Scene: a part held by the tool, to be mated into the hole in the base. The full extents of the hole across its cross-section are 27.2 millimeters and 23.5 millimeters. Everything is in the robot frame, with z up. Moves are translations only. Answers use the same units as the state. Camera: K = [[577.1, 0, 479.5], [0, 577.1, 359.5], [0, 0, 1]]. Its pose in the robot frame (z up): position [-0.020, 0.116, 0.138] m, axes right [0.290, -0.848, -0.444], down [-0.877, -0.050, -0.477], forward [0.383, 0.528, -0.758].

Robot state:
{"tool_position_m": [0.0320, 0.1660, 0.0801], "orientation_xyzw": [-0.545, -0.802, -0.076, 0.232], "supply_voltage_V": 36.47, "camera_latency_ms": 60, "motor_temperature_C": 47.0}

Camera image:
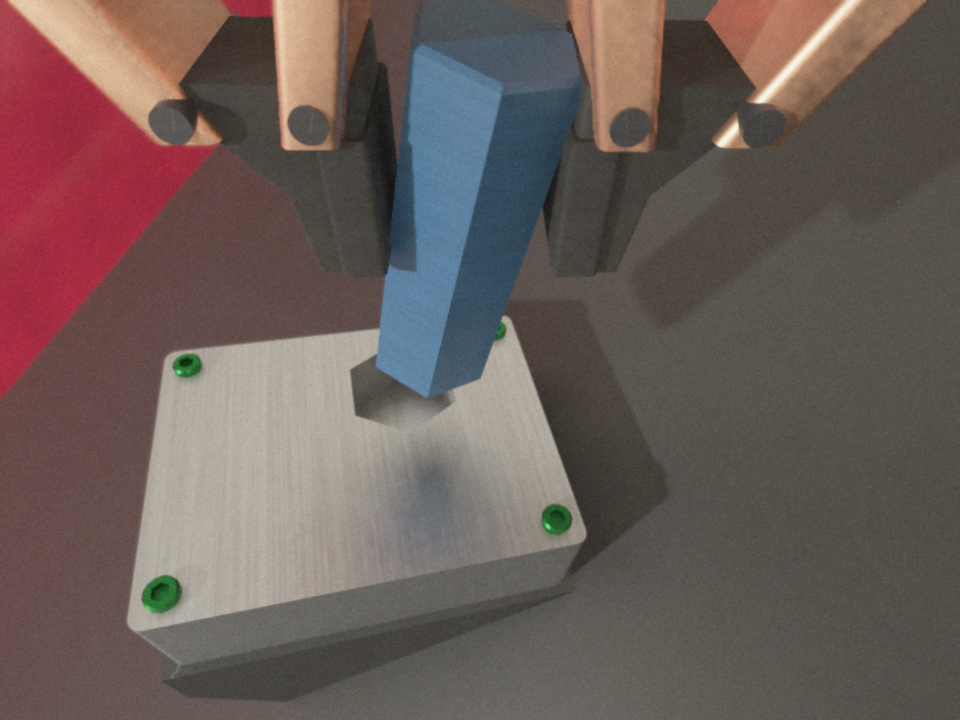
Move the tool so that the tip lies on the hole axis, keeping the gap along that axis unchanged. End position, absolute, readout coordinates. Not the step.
[0.0382, 0.1748, 0.0826]
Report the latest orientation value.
[-0.545, -0.802, -0.076, 0.232]
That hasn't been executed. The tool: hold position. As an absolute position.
[0.0320, 0.1660, 0.0801]
